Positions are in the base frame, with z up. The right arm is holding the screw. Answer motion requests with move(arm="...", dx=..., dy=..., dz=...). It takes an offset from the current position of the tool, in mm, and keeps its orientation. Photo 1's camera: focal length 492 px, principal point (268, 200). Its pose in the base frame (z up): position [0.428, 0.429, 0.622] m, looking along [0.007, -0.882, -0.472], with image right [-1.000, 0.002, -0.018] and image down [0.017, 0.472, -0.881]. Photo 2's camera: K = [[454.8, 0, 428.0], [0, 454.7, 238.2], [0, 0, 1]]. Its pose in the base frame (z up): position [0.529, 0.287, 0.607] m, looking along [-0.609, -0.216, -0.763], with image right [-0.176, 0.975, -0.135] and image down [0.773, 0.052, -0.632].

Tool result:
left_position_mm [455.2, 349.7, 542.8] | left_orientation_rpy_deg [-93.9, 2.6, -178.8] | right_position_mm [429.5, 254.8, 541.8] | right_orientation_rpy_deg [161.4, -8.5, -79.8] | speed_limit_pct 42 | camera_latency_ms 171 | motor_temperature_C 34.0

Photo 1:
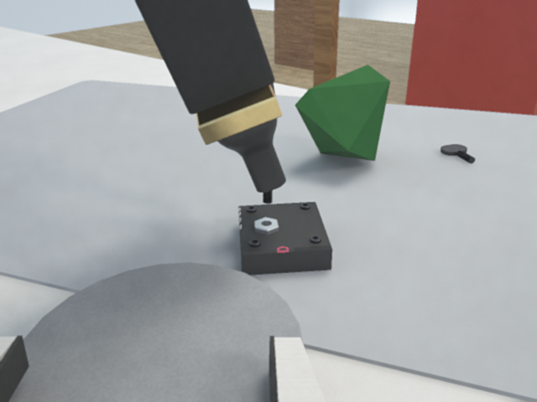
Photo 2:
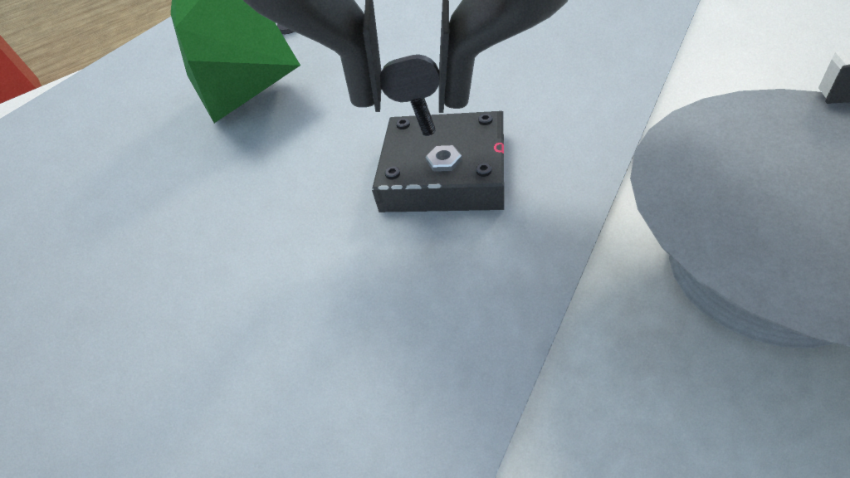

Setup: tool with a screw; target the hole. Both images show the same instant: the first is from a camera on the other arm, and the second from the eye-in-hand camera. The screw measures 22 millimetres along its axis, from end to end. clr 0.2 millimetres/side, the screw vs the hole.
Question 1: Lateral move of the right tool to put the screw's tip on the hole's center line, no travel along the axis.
move(arm="right", dx=0.6, dy=3.2, dz=0.0)
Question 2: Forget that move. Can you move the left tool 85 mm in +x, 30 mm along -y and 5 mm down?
move(arm="left", dx=85.0, dy=-30.0, dz=-5.0)
